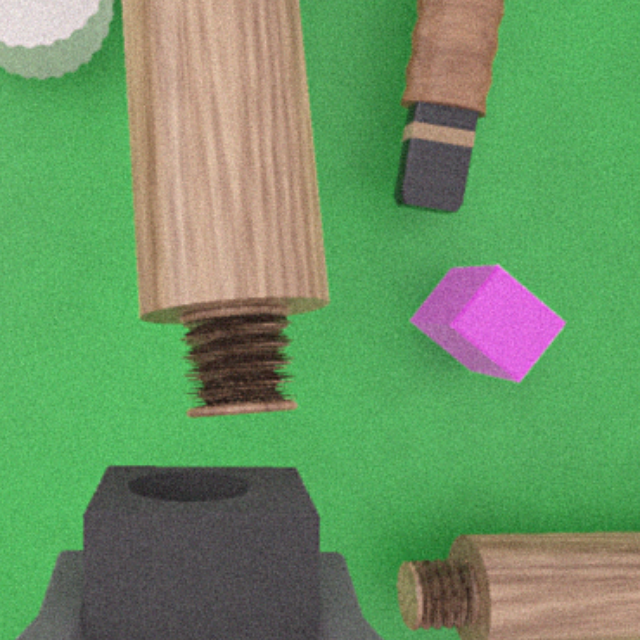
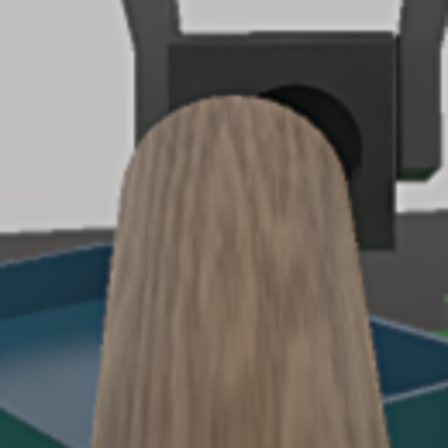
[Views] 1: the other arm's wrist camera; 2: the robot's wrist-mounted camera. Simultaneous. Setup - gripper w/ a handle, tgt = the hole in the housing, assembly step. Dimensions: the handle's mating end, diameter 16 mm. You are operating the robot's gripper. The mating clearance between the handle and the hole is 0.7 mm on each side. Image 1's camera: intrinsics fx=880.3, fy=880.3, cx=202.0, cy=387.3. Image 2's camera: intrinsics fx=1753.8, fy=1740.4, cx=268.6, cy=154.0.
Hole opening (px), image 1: (189, 485)
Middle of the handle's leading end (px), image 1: (242, 414)
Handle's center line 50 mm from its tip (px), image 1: (214, 59)
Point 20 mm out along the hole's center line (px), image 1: (190, 342)
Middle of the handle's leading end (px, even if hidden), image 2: (233, 168)
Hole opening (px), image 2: (295, 151)
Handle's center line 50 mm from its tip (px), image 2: (236, 325)
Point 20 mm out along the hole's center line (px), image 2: (287, 173)
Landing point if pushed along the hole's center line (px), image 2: (239, 157)
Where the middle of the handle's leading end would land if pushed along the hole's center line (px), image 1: (241, 484)

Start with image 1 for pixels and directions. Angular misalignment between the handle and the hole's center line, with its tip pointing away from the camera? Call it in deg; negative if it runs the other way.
-9

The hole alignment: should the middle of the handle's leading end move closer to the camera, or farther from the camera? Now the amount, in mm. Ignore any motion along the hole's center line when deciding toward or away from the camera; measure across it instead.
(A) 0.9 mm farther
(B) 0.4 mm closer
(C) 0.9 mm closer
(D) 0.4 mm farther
C

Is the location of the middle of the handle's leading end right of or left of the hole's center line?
Right

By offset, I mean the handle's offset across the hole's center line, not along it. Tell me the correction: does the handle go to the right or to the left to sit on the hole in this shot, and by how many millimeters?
To the left, 7.2 millimeters

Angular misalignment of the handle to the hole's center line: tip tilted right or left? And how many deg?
Right, 5°

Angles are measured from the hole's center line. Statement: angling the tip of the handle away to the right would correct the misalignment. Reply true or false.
false
